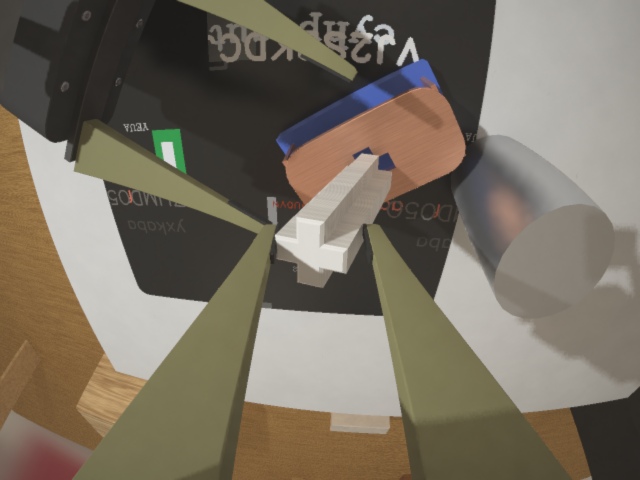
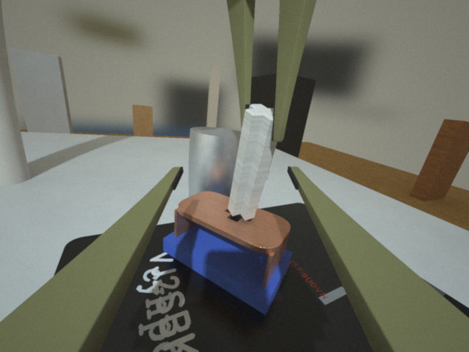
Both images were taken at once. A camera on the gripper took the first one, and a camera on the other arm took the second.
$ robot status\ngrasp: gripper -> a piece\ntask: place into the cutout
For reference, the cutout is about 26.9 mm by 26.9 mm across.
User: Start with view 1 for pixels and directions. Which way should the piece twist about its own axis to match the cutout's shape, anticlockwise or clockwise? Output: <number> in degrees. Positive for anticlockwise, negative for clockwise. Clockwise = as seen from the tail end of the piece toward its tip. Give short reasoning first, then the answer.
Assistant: Across its tip, its midline runs from (349, 173) to (389, 178)
Matched to the cutout, that would run from (351, 183) to (387, 168)
So it's rolled about 31° clockwise
=> 31
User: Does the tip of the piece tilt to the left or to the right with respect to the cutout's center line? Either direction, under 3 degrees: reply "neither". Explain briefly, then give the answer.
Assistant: Tip at (369, 176)
50 mm back along its center line: (345, 208)
If it were straight, that would be at (374, 222)
The difference has a component of 27.6 px to the left
At about 2.26 px/mm, that's 27.6 / 2.26 = 12.2 mm
Its tail end leans asin(12.2 / 50) = 14° that way, so its tip points to the right
=> right
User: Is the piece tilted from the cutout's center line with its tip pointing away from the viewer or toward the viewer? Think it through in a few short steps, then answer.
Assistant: Tip at (369, 176)
50 mm back along its center line: (345, 208)
If it were straight, that would be at (374, 222)
The difference has a component of 15.3 px toward the viewer
At about 1.95 px/mm, that's 15.3 / 1.95 = 7.8 mm
Its tail end leans asin(7.8 / 50) = 9° that way, so its tip points away from the viewer
=> away
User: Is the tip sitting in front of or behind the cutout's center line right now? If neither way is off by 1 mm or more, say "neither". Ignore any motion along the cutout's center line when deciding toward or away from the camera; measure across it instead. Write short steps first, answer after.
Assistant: View 1: tip at (369, 176), cutout at (371, 169)
View 2: tip at (242, 209), cutout at (239, 213)
Let g be the gap along the axis, d the offset away from view 1's camera, and s the offset to the right in view 1
s ≈ -1.6 mm
In view 1 it looks 3.3 mm out along the axis: 0.4 g + 0.92 d + 0.01 s = 3.3
In view 2 it looks 4.0 mm out along the axis: 0.86 g + 0.35 d + 0.36 s = 4.0
Solving: g = 4.7 mm, d = 1.6 mm
=> behind
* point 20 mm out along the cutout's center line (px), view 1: (373, 184)
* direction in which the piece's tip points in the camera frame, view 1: [0.34, -0.44, 0.83]
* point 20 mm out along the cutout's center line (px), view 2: (242, 194)
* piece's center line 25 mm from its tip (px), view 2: (247, 189)
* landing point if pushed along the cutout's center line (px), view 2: (241, 214)
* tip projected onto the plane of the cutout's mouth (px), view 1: (368, 172)
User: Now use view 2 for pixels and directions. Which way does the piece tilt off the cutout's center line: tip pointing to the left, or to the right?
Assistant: left
